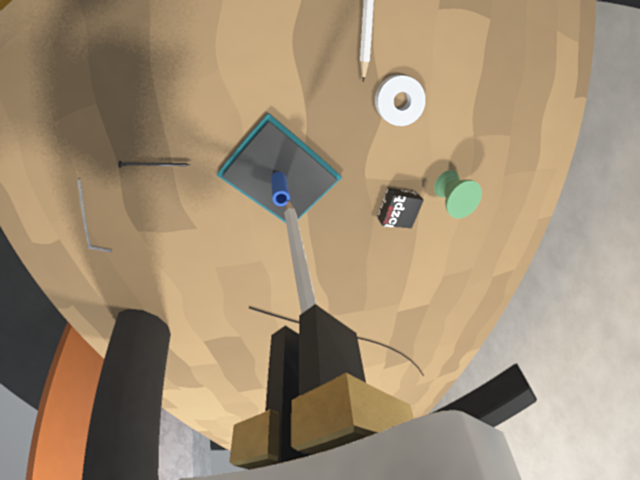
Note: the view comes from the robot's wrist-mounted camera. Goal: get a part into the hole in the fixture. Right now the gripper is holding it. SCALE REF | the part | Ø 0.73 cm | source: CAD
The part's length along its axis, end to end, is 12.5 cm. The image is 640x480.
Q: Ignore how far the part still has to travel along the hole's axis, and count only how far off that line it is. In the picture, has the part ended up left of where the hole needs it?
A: No

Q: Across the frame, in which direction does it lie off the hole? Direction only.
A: right

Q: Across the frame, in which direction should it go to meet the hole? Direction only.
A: left

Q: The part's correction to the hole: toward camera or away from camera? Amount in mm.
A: Away from camera, 3.2 mm.

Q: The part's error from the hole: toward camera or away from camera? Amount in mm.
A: Toward camera, 3.2 mm.
